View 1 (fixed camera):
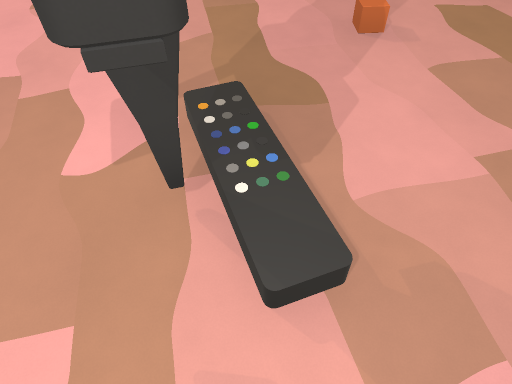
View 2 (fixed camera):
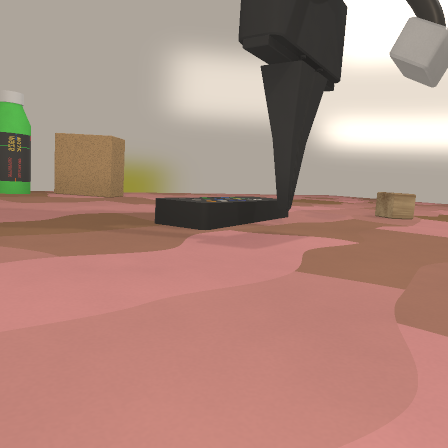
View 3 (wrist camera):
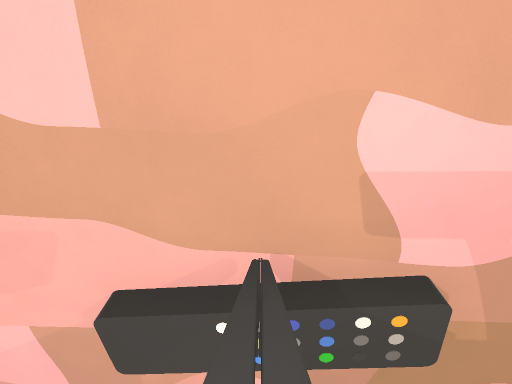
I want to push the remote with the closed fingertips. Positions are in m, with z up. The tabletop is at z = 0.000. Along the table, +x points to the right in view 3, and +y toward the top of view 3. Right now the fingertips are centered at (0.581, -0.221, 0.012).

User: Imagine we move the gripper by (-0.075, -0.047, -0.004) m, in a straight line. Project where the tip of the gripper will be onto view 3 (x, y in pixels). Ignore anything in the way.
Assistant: (117, 327)

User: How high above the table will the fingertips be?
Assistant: 0.009 m

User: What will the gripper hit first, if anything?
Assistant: The remote

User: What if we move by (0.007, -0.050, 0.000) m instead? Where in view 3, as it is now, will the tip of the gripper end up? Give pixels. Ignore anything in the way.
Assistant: (274, 342)
